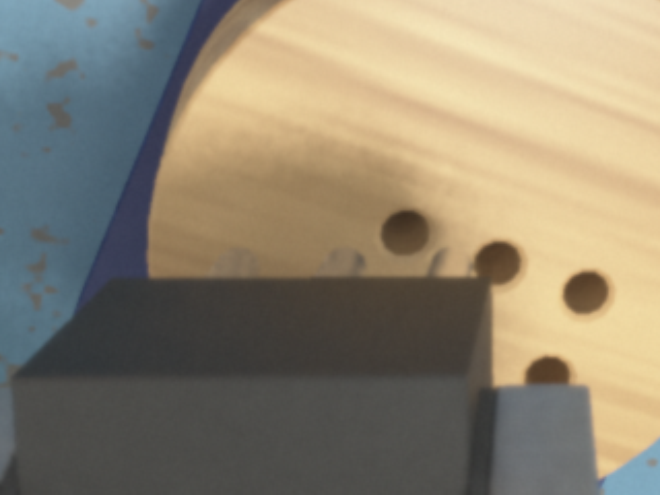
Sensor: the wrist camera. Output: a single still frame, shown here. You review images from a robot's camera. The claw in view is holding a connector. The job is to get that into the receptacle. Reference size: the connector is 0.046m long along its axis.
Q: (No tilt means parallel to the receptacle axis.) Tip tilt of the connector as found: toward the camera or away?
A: As found, the tip is tilted 6° away from the camera.

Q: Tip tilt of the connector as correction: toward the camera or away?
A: As correction, the tip should be tilted 6° toward the camera.

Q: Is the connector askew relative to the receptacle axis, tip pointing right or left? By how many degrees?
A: Right, 11°

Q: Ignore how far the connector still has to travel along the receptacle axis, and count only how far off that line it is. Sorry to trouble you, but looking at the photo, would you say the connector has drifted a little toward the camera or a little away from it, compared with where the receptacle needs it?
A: toward

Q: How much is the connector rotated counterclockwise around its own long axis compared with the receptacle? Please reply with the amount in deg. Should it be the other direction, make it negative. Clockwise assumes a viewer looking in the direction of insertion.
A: 24
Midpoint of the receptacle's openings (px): (478, 309)
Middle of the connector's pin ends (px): (346, 317)
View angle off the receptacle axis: 26°
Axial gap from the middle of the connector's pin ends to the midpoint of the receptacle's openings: 6.8 mm
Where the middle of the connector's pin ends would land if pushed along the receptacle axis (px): (344, 292)
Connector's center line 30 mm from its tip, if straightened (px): (358, 455)
